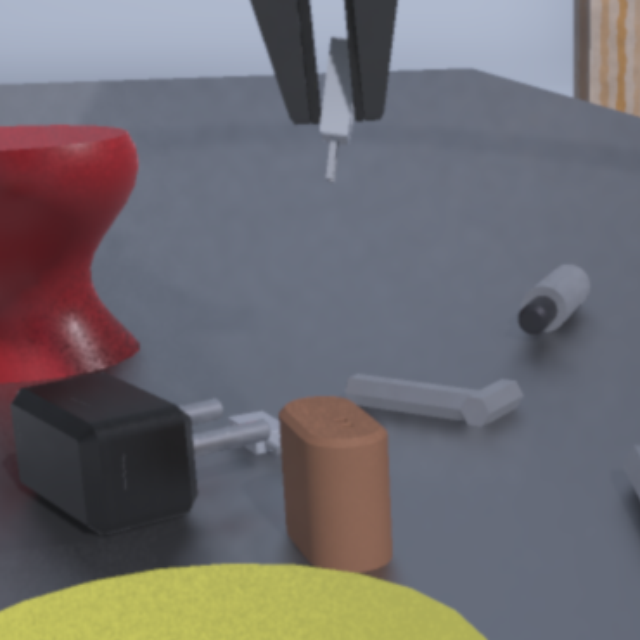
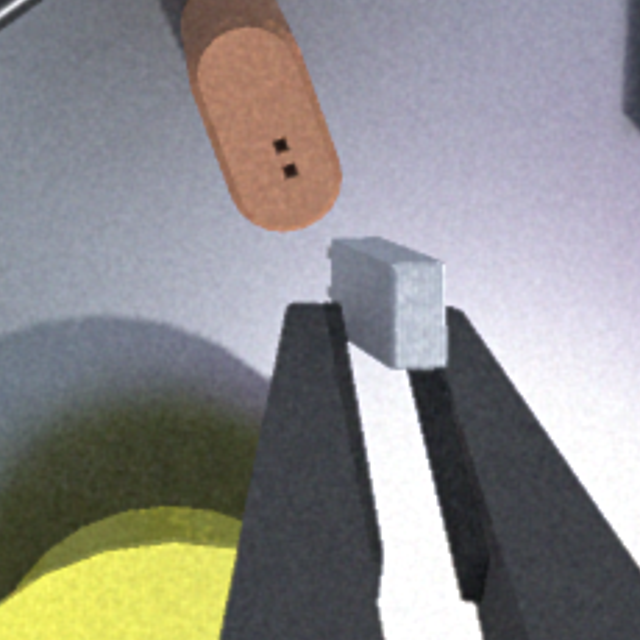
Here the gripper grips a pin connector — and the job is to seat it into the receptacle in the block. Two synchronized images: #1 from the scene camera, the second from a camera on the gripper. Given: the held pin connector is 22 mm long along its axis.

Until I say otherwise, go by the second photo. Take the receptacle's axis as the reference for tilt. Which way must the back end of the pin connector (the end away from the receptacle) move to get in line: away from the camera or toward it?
Away from the camera

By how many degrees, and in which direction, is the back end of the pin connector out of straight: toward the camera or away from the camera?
12°, toward the camera

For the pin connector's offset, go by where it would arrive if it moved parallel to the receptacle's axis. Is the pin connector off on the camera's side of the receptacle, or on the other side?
the camera's side

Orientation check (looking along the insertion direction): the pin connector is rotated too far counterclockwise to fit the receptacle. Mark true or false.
False

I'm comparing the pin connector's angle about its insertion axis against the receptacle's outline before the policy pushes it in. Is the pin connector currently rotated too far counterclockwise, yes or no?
No.
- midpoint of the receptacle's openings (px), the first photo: [344, 422]
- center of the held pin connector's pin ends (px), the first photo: [330, 180]
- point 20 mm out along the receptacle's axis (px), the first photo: [338, 306]
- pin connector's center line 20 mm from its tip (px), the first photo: [344, 56]
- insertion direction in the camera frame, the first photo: [0.02, 0.95, 0.33]
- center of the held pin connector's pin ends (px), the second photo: [332, 271]
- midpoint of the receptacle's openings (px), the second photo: [285, 158]
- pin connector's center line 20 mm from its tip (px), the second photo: [410, 311]
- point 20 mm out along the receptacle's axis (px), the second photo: [307, 223]
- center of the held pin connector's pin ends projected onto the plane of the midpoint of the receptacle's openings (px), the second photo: [282, 129]
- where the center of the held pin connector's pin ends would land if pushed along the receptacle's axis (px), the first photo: [342, 416]
